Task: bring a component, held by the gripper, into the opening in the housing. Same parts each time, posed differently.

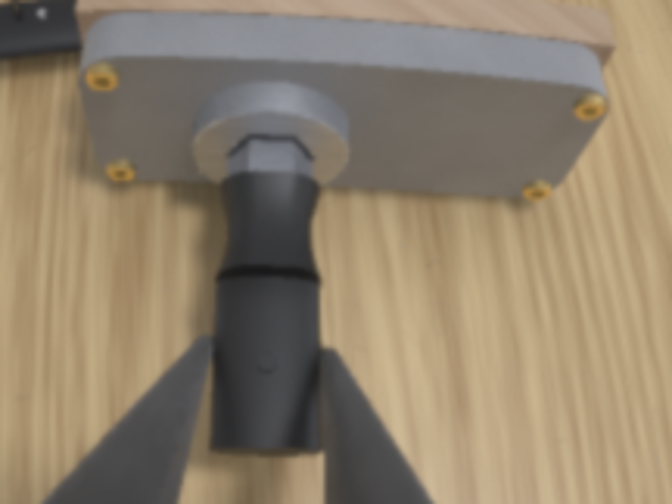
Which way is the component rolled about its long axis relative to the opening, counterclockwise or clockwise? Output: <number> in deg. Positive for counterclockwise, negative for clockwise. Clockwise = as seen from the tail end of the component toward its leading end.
0.0
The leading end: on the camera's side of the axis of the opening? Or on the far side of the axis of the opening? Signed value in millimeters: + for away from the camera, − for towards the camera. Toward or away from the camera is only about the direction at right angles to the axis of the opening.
0.0
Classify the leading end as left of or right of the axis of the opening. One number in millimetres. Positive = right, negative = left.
0.0
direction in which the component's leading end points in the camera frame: [0.01, -0.94, 0.35]
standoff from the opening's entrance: 0.8 mm

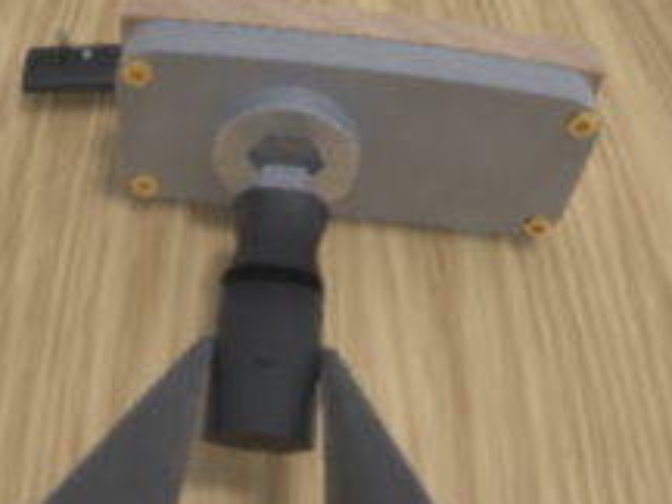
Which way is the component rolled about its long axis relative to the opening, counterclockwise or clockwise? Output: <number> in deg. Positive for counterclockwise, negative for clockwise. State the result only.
0.0
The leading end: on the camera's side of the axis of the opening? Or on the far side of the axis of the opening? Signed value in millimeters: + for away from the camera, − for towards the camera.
0.0
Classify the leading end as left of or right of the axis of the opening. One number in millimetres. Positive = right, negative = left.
0.0
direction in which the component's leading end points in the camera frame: [0.07, -0.83, 0.56]
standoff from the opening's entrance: 8.1 mm

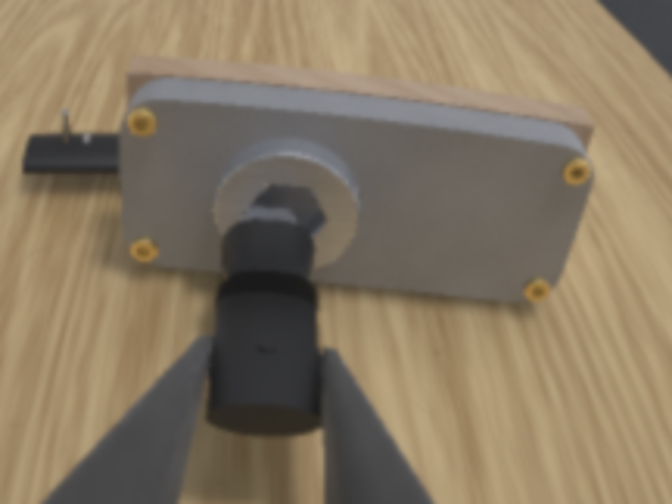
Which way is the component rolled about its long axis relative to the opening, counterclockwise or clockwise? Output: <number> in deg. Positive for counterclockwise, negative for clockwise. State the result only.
0.0
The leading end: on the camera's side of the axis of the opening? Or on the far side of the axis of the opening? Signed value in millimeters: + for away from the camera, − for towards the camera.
+4.9
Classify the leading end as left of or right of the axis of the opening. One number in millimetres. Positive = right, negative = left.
-3.5
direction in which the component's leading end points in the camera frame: [-0.01, -0.61, 0.79]
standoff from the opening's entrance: 0.9 mm

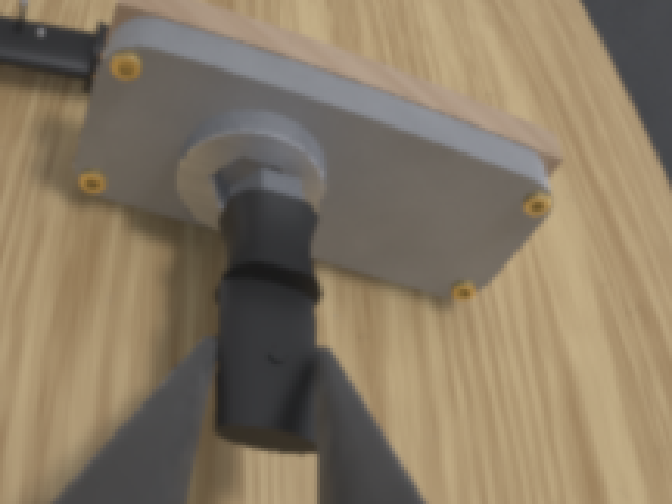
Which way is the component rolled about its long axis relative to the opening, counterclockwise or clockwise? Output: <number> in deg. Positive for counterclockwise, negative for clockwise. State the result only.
-2.4
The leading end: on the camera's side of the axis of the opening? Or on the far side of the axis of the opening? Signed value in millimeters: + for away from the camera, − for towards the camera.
+0.1
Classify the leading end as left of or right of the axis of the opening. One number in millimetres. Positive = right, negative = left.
+4.0
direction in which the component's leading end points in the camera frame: [-0.02, -0.80, 0.60]
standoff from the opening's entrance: 1.8 mm

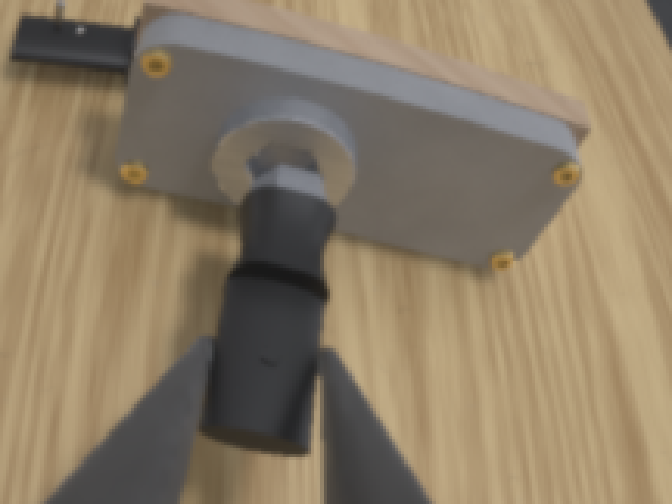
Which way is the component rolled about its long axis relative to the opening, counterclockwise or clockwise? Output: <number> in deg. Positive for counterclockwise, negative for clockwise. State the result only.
-0.1
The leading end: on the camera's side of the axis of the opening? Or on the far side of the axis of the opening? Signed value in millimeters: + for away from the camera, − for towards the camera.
-4.1
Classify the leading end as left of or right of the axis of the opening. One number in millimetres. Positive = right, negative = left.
+1.8
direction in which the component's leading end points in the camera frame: [0.11, -0.82, 0.57]
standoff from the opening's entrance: 9.7 mm

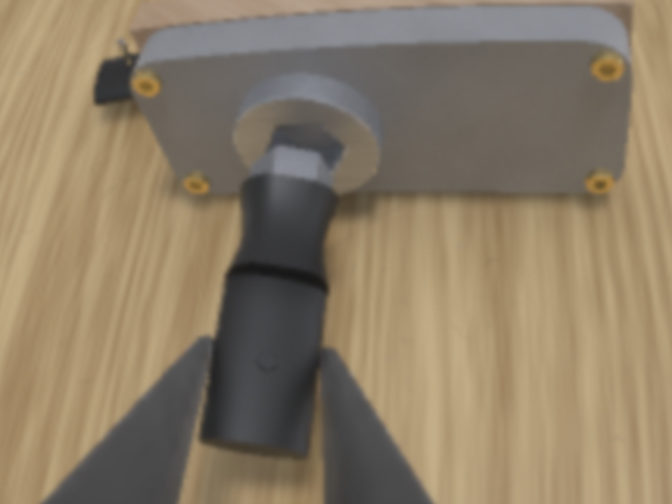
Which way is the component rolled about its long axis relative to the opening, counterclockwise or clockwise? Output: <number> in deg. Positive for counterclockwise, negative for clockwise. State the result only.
-22.2
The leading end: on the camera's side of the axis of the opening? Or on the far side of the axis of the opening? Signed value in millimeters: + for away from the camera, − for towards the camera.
-3.5
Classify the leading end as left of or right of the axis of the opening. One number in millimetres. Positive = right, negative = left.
-1.6
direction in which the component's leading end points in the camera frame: [0.12, -0.90, 0.41]
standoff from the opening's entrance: 8.9 mm

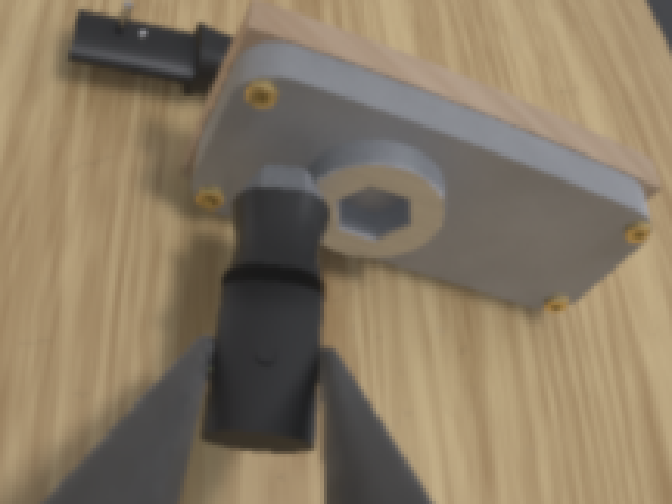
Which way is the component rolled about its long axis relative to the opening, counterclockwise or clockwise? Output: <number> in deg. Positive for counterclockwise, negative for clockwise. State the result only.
+17.3
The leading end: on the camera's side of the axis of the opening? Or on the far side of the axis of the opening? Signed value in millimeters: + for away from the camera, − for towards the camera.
-7.4
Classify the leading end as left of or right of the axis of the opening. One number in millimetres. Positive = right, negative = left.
-19.6
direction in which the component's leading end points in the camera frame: [0.07, -0.83, 0.56]
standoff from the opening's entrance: 0.5 mm

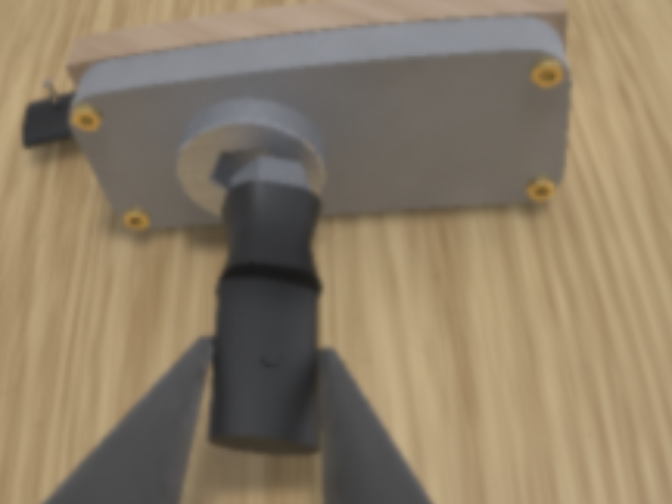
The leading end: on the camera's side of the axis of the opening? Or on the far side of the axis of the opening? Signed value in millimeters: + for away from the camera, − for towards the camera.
-2.6
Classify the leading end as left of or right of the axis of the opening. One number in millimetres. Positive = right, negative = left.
+4.8
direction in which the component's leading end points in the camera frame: [0.02, -0.86, 0.51]
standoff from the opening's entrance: 3.2 mm
